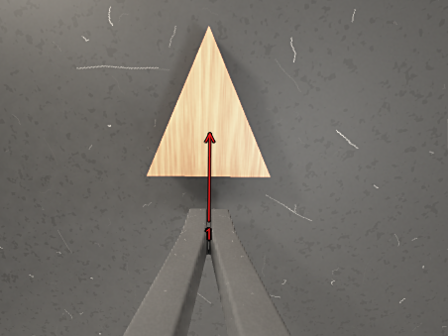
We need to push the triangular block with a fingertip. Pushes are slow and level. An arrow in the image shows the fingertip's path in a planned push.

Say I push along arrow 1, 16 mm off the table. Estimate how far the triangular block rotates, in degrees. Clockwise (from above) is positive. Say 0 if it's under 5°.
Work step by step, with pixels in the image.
The push goes from [208, 221] to [209, 133].
In the image, it goes mostly up.
The center of mass is at [208, 127].
The push's line passes through the center of mass.
Pushing up, through the center of mass, slides it with almost no turn.
Answer: 0
